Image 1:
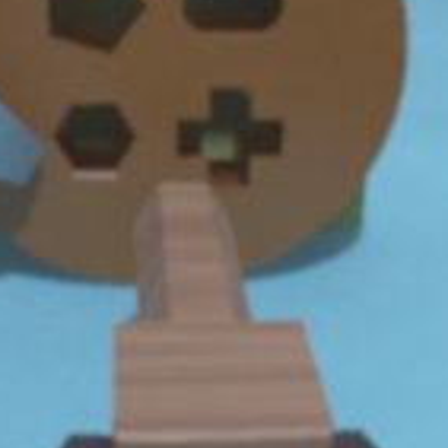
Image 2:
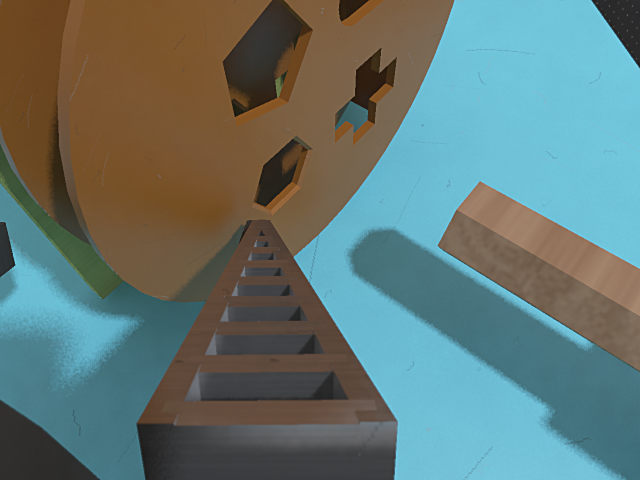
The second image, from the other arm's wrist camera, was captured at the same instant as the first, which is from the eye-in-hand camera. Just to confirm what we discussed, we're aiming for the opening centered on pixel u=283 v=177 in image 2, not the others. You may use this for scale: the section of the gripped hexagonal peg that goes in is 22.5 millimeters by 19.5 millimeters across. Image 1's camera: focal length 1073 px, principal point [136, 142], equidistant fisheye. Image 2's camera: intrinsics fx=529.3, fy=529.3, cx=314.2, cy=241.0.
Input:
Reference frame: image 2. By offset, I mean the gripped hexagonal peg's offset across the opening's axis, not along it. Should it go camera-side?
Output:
Yes.

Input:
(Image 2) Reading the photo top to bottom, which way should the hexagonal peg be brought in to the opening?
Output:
Toward the bottom

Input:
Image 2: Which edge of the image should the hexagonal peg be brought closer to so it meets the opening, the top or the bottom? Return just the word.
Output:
bottom

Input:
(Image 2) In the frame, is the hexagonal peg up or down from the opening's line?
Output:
It's up from the line in the frame.
